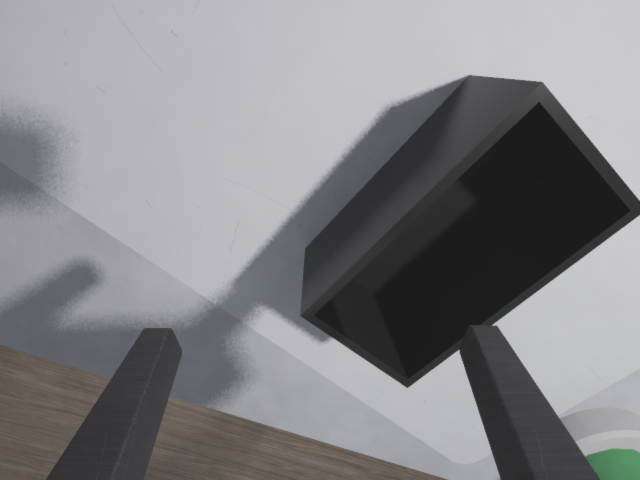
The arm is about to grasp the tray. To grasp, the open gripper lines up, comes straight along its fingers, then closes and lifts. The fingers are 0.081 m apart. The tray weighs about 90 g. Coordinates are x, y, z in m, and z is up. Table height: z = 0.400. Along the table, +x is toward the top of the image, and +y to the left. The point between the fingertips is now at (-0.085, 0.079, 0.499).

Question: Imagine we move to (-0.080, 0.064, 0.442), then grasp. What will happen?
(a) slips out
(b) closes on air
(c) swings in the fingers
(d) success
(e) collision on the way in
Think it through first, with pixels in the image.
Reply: Open fingertips: (258, 235) and (452, 234)
Their height above the table: 0.042 m
Way in: clear.
The fingers overlap it by 0.020 m from their tips.
Width at the pads: 0.020 m
Once gripped, the pads press on it head-on.
Weight: about 90 g
Center of mass: (434, 228)
The pads can hold that.
Answer: d

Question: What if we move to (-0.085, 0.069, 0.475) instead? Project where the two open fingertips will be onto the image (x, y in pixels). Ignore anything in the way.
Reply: (233, 290) and (469, 288)

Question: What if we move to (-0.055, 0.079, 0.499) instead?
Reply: (156, 247) and (484, 245)
